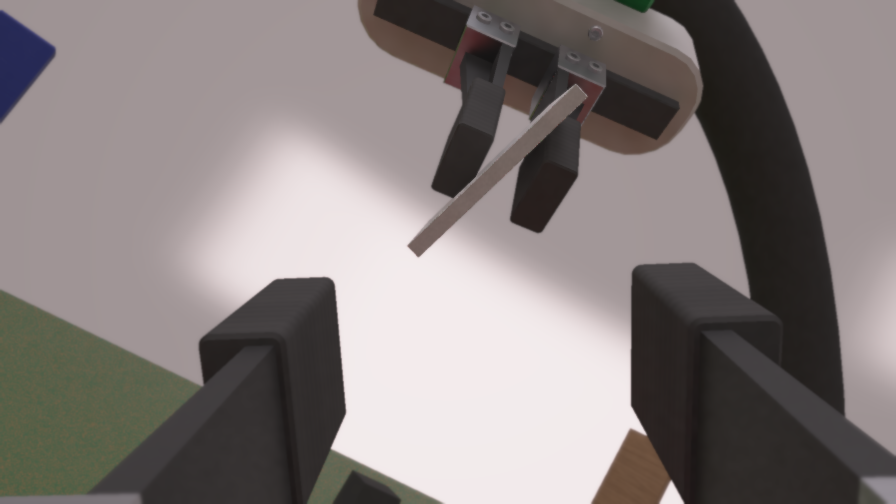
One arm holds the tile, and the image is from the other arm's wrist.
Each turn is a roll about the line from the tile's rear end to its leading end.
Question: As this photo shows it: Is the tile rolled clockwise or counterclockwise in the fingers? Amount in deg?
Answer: 23° clockwise

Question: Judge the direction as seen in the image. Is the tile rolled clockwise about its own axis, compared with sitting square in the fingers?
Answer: Yes

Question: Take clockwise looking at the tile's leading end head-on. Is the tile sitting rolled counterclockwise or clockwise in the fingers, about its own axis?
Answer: Clockwise

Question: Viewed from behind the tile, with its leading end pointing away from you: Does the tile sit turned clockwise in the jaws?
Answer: No

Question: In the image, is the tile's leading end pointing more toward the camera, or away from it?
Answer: Toward
